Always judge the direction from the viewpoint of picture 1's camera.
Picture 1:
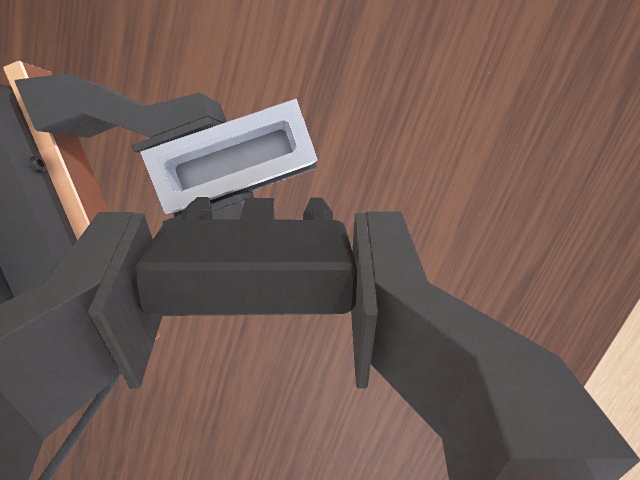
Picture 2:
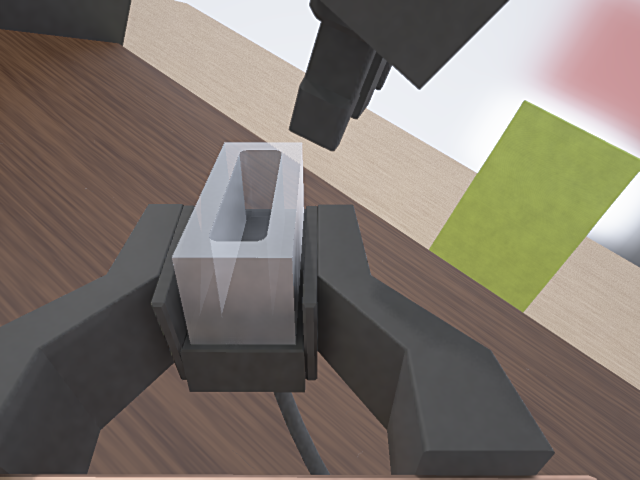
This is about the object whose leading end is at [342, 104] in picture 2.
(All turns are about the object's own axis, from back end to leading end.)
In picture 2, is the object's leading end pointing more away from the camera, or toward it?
away

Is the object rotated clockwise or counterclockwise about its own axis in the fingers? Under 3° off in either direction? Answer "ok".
ok
